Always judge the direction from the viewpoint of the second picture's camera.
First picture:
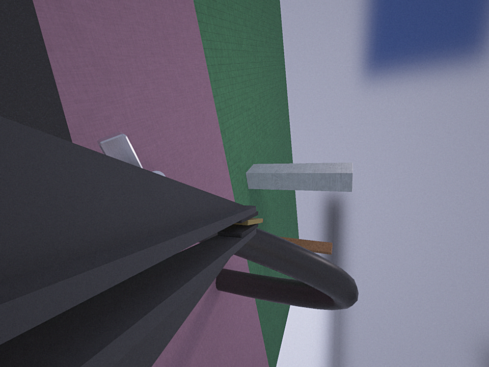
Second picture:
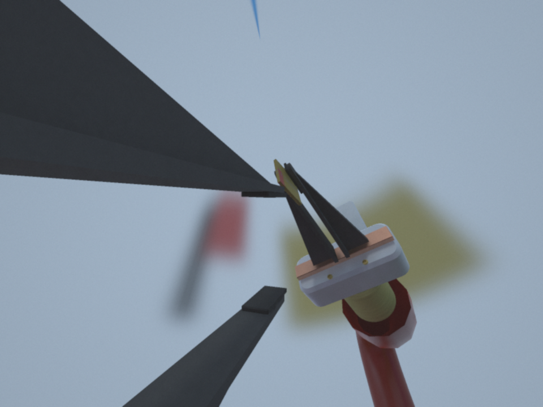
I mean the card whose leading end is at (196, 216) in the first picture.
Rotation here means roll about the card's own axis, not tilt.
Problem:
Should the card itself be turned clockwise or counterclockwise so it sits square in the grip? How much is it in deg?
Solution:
Clockwise, 7 degrees
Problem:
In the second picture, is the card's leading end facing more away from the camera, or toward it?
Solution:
Toward
